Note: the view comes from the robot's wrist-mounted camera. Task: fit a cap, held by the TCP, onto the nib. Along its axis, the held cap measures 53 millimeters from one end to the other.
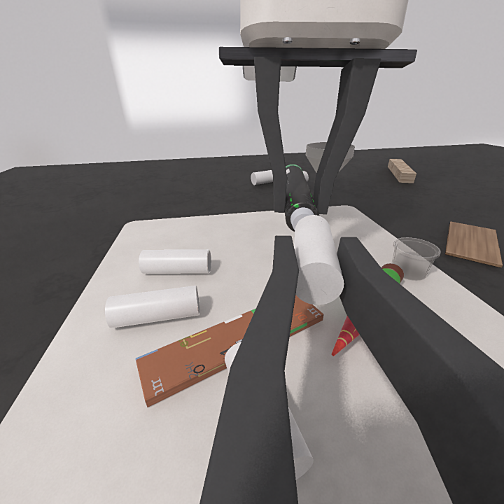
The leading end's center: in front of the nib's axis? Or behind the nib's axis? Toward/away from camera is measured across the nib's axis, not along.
In front
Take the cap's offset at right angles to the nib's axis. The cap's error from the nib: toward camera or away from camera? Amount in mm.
Toward camera, 3.1 mm.
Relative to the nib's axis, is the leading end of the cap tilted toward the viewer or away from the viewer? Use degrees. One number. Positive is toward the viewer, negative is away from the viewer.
-6
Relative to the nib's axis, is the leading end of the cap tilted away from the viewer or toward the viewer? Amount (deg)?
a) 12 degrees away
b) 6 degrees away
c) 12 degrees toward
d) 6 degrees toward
b
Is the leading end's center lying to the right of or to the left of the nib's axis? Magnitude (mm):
3.6 mm right
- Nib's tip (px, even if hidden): (304, 227)
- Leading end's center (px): (312, 231)
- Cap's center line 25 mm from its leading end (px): (314, 251)
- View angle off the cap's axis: 23 degrees
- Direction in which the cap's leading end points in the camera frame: [0.16, -0.45, 0.88]
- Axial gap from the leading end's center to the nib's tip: 12.4 mm
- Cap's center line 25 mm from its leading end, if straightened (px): (319, 255)
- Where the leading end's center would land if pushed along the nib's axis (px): (309, 221)
